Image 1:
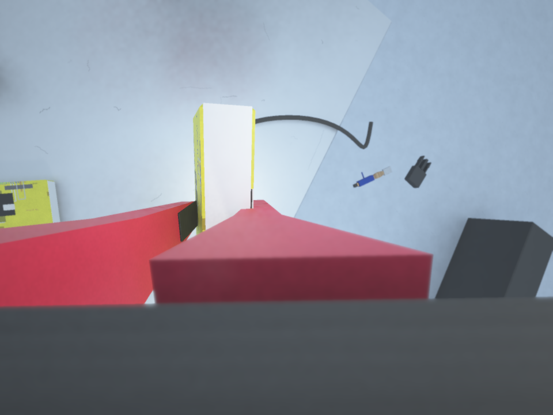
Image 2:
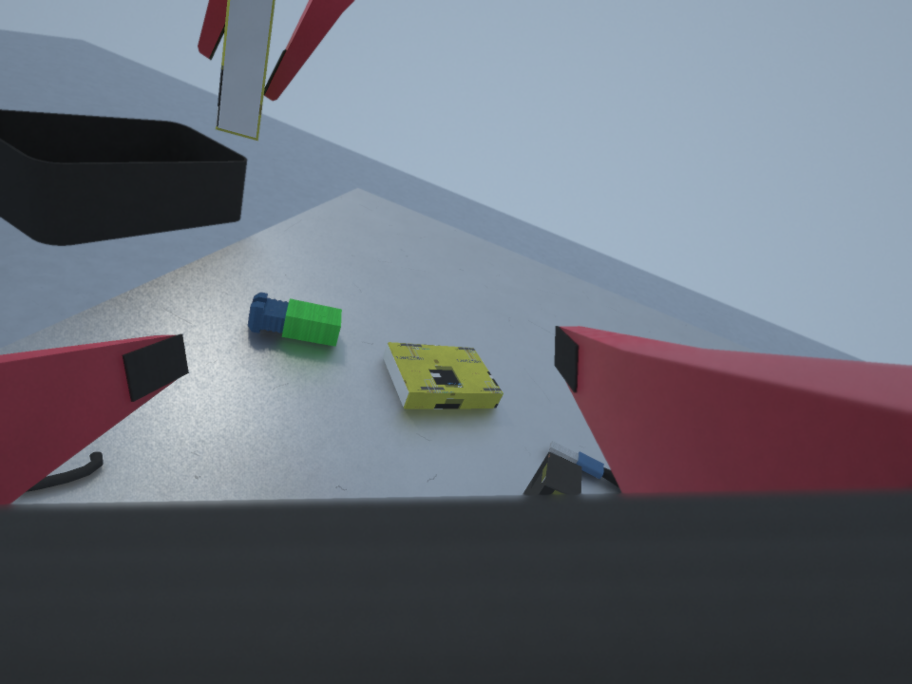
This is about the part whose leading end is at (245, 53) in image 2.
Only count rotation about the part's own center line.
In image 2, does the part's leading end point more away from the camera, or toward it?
toward
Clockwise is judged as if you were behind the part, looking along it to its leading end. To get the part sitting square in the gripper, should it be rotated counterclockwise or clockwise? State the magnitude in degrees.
counterclockwise, 17.9°
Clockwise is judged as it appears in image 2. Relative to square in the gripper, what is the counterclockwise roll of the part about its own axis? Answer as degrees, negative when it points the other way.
17.9
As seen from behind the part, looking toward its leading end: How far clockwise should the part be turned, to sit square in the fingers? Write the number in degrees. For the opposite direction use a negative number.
-17.9
